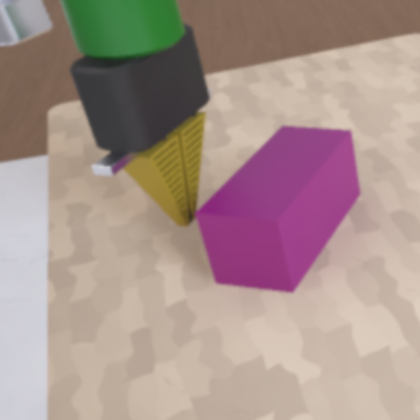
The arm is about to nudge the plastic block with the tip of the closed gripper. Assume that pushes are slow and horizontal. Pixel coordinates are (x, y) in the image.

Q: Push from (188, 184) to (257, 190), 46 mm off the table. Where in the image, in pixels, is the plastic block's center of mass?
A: (287, 202)

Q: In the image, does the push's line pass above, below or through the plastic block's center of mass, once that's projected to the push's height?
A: Below it

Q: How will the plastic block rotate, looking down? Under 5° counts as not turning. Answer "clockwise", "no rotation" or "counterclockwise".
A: counterclockwise
